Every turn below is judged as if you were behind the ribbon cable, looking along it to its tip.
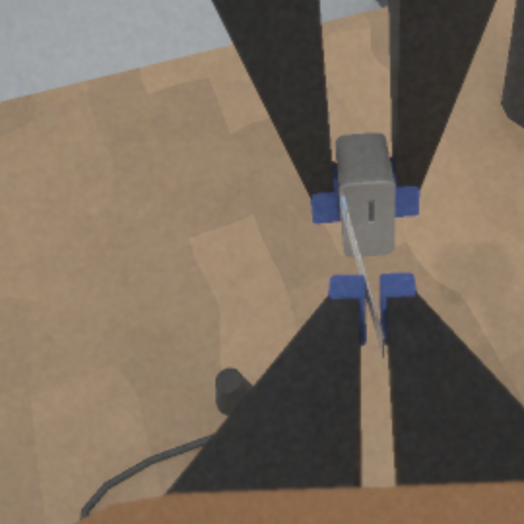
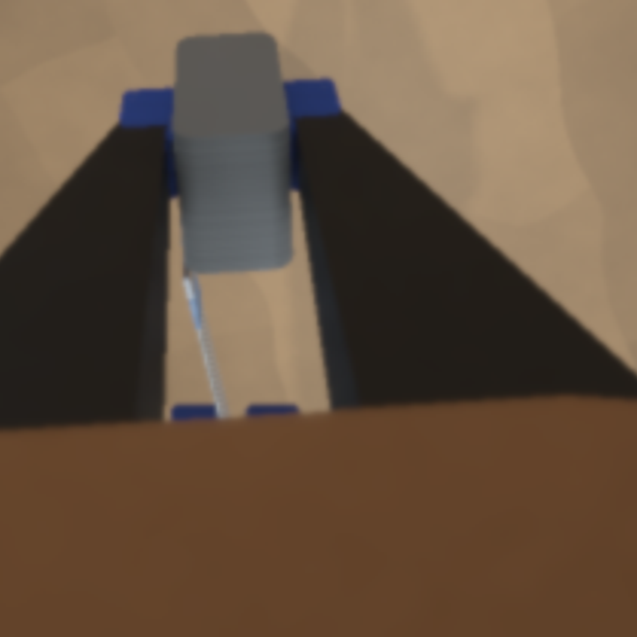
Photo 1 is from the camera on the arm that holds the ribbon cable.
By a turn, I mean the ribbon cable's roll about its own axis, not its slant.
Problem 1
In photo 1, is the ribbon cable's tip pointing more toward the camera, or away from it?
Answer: Away
